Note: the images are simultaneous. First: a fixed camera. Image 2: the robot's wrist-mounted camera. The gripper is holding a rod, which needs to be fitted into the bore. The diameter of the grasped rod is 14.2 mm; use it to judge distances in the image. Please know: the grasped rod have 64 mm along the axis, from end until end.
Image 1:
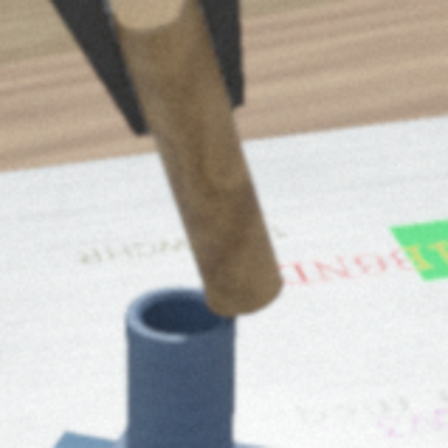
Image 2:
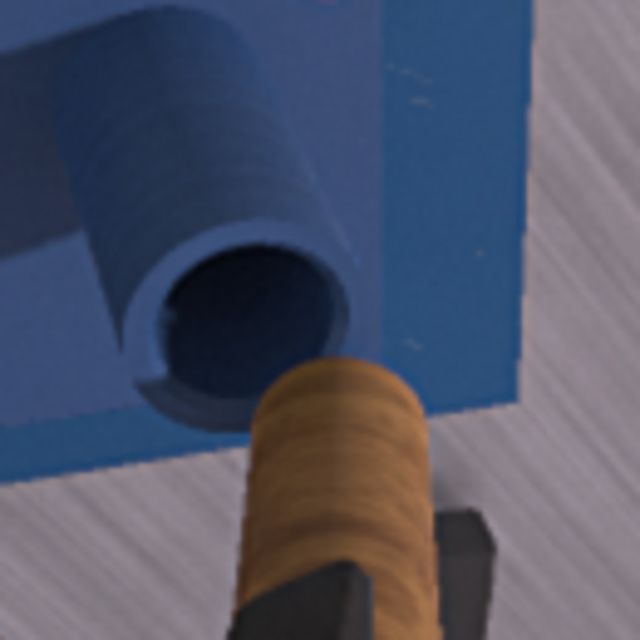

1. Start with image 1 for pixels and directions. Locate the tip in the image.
[246, 293]
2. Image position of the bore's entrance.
[181, 312]
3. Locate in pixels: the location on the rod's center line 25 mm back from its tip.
[212, 185]
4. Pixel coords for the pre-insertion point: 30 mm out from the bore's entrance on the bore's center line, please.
[182, 161]
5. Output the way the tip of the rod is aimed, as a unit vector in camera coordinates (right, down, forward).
[0.32, 0.69, 0.65]
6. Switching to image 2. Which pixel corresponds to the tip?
[339, 433]
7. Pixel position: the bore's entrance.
[248, 329]
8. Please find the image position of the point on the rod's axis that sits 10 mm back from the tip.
[338, 491]
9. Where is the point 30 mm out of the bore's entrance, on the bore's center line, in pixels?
[342, 569]
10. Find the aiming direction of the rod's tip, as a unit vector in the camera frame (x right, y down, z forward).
[0.00, -0.36, 0.93]
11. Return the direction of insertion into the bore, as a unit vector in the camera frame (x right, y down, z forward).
[-0.25, -0.51, 0.82]
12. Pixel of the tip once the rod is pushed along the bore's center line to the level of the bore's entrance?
[333, 418]
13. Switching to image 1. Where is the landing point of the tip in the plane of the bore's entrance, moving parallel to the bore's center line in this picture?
[246, 303]
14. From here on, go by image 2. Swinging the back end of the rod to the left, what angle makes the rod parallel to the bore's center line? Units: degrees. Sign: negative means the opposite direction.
-11
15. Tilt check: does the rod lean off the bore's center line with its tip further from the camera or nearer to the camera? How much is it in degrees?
15 degrees further
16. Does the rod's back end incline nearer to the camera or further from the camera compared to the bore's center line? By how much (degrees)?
15 degrees nearer
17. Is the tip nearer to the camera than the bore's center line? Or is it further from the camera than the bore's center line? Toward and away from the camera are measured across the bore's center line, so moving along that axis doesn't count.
further
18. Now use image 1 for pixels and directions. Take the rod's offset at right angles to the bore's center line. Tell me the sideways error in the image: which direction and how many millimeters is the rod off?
Right, 11.5 mm
